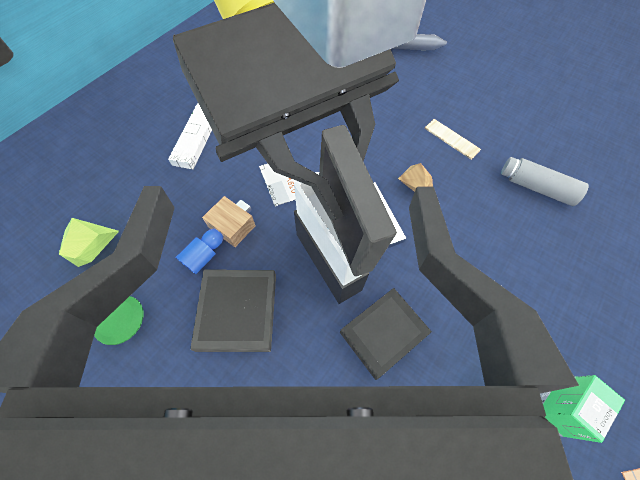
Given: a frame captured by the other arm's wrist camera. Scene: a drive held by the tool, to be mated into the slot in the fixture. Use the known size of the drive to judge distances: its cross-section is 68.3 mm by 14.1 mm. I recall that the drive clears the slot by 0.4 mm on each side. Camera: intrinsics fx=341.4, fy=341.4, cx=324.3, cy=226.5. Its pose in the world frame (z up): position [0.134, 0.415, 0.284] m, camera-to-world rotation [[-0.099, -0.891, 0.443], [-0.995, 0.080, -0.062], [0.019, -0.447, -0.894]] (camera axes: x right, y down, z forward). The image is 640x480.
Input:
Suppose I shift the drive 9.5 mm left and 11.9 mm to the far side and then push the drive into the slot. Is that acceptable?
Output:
Not yet. Tilt the drive's top 2° left and 3° to the far side, pivoting on its leading end. Roll it 10° counterclockwise, as seen from its top. Then make that move, and guide it straight in.

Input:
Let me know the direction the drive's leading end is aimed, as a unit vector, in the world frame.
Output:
[0.06, 0.02, -1.00]

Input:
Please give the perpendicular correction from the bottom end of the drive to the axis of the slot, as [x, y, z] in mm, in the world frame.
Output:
[13.7, 6.7, 0.0]

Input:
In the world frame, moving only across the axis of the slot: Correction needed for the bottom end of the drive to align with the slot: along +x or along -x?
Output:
+x

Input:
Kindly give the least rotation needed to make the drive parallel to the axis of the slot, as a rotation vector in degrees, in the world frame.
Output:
[-1, 4, 0]

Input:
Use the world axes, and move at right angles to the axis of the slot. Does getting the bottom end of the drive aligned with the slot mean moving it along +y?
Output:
Yes

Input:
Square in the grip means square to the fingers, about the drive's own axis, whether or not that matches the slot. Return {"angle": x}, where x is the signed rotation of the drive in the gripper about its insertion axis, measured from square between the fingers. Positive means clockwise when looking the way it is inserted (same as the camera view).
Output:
{"angle": 10}

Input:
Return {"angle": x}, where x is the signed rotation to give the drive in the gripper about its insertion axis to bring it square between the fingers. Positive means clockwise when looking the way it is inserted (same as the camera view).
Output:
{"angle": -10}
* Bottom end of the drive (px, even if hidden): x=344, y=227
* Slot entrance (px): x=331, y=215
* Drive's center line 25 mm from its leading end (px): x=348, y=211
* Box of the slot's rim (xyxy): [299, 176, 367, 260]
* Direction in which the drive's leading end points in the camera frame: [-0.05, 0.39, 0.92]
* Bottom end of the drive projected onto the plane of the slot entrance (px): x=343, y=232
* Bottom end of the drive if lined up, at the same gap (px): x=332, y=210
